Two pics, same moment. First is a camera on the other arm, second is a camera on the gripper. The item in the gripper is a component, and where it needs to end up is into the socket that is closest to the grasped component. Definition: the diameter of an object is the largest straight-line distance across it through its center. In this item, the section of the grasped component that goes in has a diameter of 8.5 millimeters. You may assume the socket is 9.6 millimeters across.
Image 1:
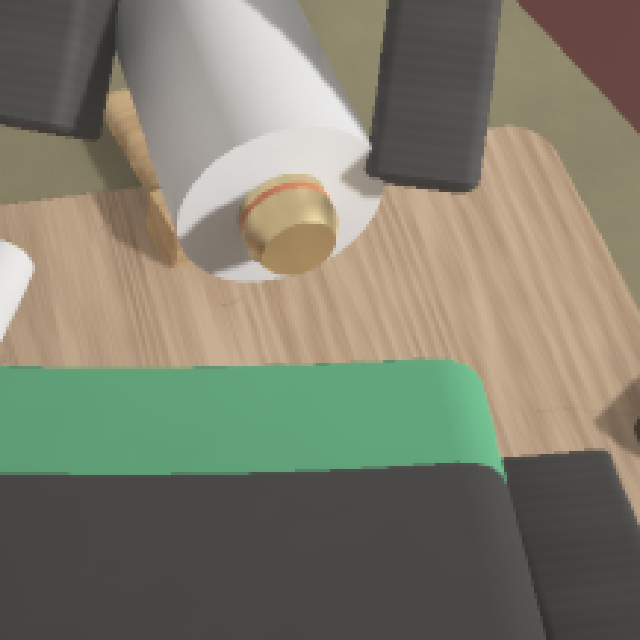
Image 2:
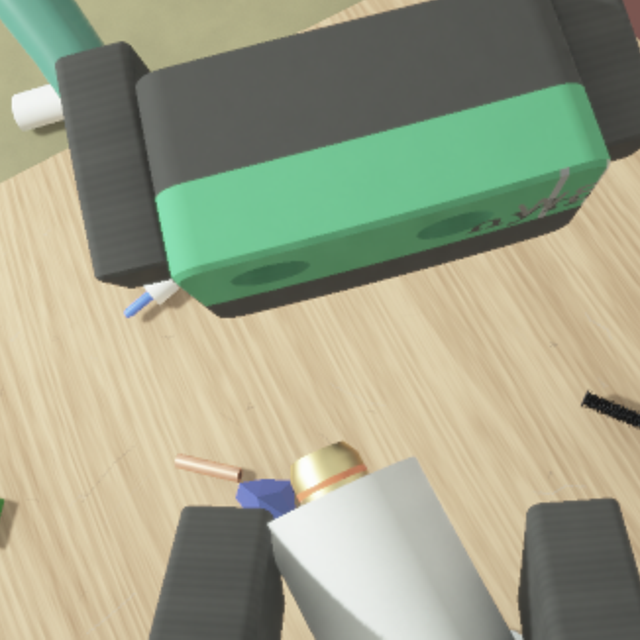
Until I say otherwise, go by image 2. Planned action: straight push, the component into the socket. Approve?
No. Tilt the component's back end 11 degrees left and 5 degrees away from the camera, pivoting on its tip. Then push it straight in.
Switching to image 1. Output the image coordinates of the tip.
[299, 249]
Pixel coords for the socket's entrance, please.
[329, 443]
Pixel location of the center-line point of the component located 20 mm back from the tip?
[238, 104]
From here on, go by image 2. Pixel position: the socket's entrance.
[270, 274]
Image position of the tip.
[317, 453]
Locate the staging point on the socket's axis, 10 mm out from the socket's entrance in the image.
[290, 354]
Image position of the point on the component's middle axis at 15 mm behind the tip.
[376, 569]
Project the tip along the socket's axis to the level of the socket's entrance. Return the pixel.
[271, 273]
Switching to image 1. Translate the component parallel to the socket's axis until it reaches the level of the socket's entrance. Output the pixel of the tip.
[327, 442]
